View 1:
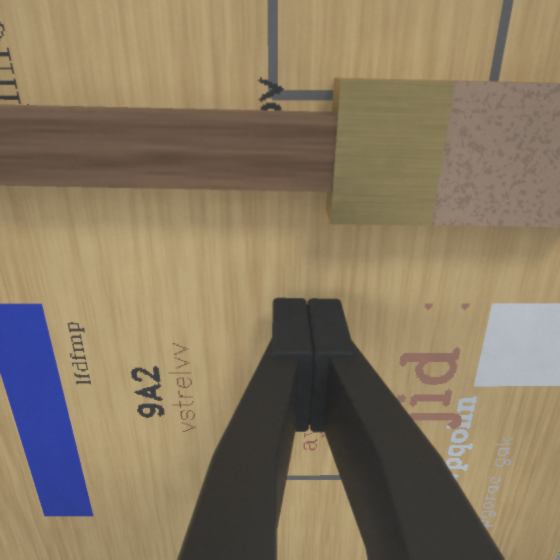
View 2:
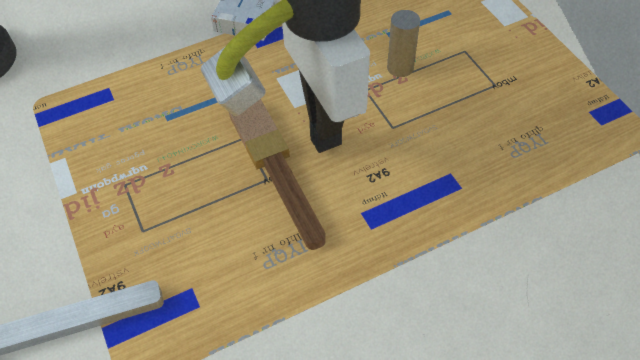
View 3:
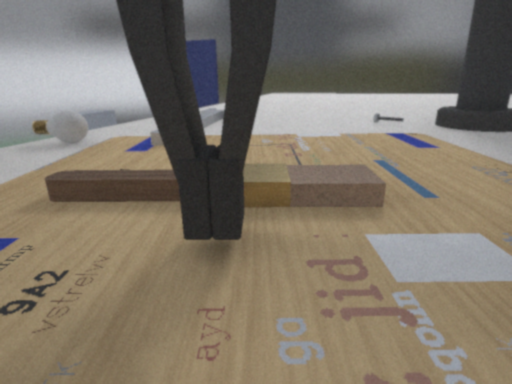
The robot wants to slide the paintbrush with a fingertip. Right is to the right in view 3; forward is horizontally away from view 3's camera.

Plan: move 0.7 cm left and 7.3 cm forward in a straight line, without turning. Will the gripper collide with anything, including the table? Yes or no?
Yes
